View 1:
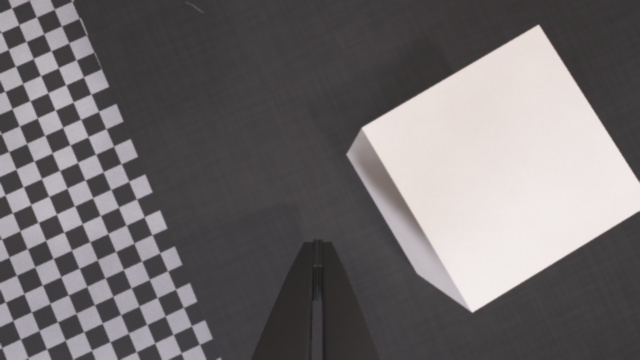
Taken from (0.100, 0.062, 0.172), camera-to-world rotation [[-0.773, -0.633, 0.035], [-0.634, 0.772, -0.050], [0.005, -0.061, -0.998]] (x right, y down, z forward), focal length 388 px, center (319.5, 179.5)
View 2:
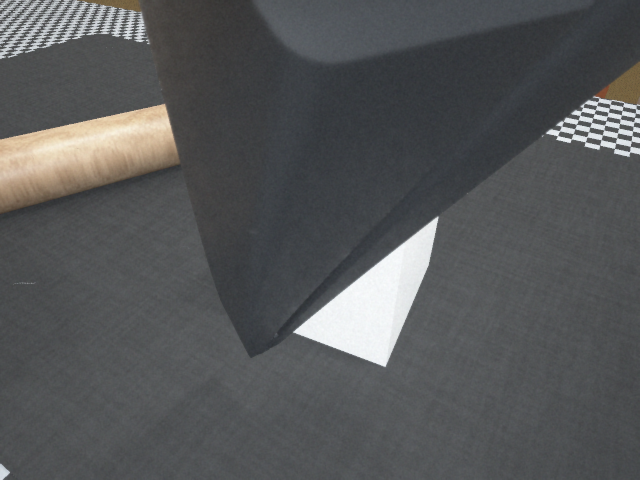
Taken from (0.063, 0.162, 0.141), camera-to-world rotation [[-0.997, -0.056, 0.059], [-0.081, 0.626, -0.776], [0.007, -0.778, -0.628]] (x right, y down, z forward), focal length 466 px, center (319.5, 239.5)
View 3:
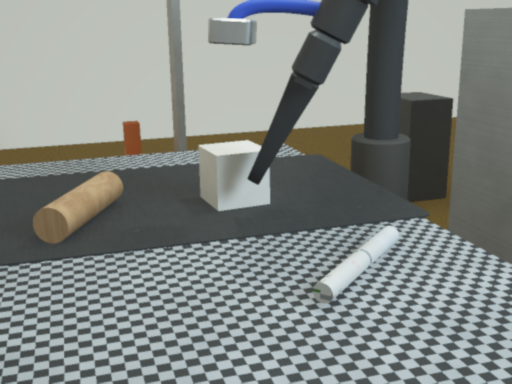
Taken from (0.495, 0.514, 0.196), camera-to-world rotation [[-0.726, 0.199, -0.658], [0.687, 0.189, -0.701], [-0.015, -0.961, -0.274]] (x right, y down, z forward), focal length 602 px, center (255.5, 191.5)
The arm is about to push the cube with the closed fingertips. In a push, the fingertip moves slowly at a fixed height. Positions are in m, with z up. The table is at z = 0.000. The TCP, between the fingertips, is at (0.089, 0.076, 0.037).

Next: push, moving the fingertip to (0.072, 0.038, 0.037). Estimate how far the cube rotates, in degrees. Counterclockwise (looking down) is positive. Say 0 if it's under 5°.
0

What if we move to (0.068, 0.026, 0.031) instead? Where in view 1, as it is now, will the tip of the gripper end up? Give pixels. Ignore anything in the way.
(450, 181)

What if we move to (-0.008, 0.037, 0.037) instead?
(609, 348)

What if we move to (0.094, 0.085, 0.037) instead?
(289, 266)
